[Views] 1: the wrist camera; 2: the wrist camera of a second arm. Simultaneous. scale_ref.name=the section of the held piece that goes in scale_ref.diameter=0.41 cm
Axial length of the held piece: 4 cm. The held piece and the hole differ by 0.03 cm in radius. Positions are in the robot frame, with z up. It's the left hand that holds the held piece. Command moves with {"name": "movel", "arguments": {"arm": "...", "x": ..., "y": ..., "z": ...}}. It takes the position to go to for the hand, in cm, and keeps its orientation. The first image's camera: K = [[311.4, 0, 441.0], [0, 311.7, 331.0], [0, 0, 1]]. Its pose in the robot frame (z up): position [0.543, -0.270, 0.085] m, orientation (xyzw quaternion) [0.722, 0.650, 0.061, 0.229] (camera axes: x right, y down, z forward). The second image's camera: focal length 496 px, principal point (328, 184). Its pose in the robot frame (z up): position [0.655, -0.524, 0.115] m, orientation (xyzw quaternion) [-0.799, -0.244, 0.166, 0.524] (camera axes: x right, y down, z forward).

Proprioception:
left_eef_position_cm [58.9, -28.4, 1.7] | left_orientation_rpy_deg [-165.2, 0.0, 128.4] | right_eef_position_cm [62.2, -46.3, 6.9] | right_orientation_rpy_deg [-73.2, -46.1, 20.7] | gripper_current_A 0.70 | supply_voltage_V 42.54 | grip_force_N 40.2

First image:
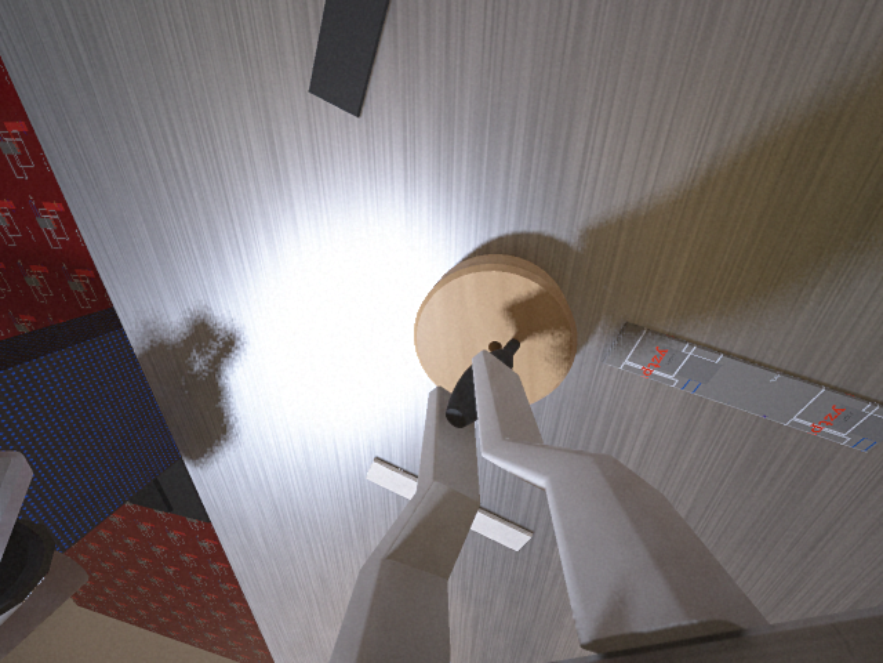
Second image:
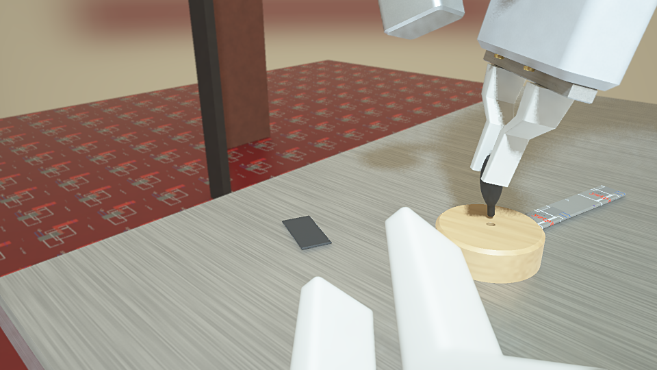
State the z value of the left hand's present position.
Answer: 1.7

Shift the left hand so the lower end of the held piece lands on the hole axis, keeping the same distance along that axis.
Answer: {"name": "movel", "arguments": {"arm": "left", "x": 59.1, "y": -29.1, "z": 1.7}}

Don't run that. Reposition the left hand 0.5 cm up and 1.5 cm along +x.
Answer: {"name": "movel", "arguments": {"arm": "left", "x": 60.4, "y": -28.4, "z": 2.2}}
